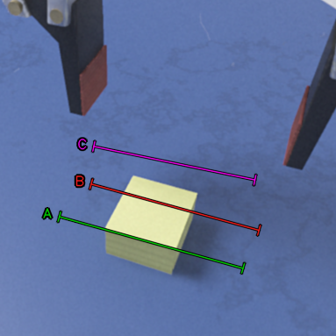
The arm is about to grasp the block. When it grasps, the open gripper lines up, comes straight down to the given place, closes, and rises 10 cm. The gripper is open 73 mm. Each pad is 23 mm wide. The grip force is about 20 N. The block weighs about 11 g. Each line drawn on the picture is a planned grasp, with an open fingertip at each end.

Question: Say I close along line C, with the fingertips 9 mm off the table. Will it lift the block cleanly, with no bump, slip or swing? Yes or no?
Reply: No
